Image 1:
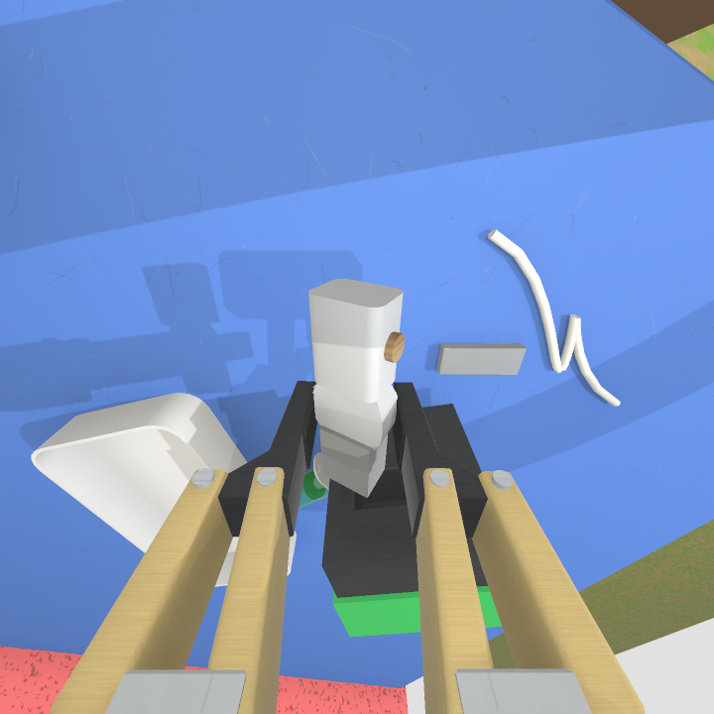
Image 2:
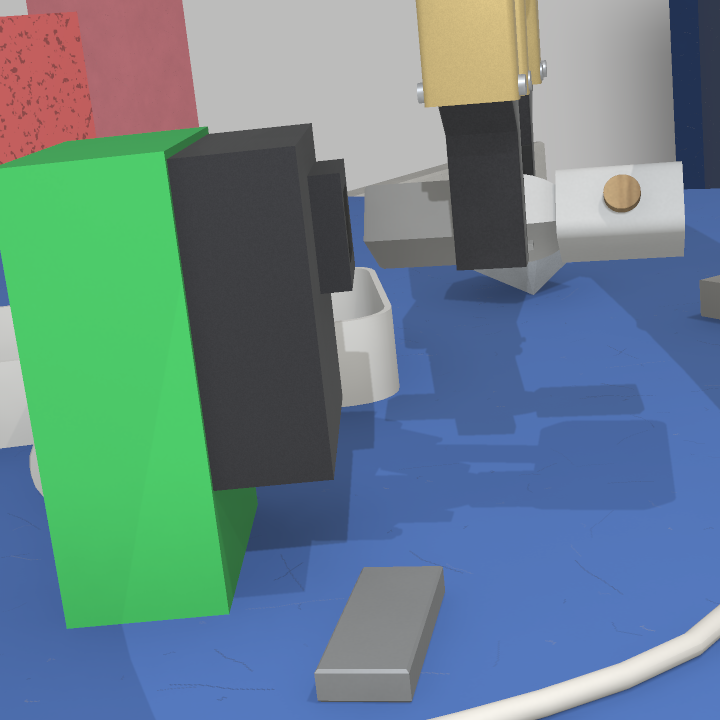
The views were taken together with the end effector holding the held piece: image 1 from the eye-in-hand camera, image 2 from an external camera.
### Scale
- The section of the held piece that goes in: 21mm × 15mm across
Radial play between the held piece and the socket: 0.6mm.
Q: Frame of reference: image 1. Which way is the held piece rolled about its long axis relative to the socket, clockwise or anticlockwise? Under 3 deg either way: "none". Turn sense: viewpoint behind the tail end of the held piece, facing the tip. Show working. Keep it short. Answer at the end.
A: Across its tip, its midline runs from (334,462) to (375,483)
Matched to the socket, that would run from (330,472) to (377,473)
So it's rolled about 30° clockwise
So: Clockwise
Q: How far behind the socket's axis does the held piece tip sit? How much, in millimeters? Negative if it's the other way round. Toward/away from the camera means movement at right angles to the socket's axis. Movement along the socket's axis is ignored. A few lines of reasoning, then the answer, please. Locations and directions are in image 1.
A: Image 1: tip at (354,472), socket at (380,486)
Image 2: tip at (372,228), socket at (347,222)
Let g be the gap along the axis, d the offset away from image 1's camera, and s the offset to the right in image 1
s ≈ -9.4 mm
In image 1 it looks 7.3 mm out along the axis: 0.57 g + 0.82 d + 0.05 s = 7.3
In image 2 it looks 6.2 mm out along the axis: 1.0 g + 0.01 d - 0.04 s = 6.2
Solving: g = 5.8 mm, d = 5.5 mm
So: 5.5
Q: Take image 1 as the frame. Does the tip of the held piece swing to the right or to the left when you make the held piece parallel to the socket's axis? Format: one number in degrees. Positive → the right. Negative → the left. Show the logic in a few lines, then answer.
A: Tip at (354,472)
50 mm back along its center line: (355,373)
If it were straight, that would be at (327,376)
The difference has a component of 27.9 px to the right
At about 3.04 px/mm, that's 27.9 / 3.04 = 9.2 mm
Its tail end leans asin(9.2 / 50) = 11° that way, so its tip points to the left
So: 11
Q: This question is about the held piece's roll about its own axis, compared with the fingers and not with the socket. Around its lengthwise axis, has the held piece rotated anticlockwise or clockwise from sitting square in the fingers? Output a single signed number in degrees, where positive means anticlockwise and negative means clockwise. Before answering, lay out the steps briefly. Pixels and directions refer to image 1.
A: Across its tip, its midline runs from (334,462) to (375,483)
Square in the fingers, that would run from (330,472) to (377,473)
So it's rolled about 30° clockwise
So: -30
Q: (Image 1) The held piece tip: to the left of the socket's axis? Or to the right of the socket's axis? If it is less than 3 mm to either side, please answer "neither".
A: Left
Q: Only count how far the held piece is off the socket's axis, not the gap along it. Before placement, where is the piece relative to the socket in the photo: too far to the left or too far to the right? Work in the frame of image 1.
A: It's too far to the left.
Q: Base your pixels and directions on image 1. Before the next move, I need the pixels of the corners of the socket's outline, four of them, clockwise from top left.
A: (354,472), (404,467), (410,502), (354,508)
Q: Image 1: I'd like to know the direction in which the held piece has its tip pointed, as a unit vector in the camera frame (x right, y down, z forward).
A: [-0.02, 0.86, 0.51]
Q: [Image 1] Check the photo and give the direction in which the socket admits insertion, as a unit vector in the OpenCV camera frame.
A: [0.17, 0.84, 0.51]
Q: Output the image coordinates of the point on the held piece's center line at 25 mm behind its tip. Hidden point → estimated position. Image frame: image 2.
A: (468,222)
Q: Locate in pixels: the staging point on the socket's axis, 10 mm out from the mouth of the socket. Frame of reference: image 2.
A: (387,218)
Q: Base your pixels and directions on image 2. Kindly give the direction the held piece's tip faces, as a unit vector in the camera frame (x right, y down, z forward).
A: [-0.98, 0.04, 0.22]
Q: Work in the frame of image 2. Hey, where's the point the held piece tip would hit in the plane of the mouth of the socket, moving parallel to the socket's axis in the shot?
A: (350,230)
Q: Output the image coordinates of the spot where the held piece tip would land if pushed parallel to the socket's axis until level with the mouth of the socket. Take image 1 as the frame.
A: (356,481)
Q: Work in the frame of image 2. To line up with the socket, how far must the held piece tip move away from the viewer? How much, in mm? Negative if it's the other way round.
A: -10.6
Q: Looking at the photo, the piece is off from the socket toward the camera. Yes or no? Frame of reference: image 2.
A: No
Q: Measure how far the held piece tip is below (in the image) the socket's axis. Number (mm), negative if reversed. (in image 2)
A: 2.2
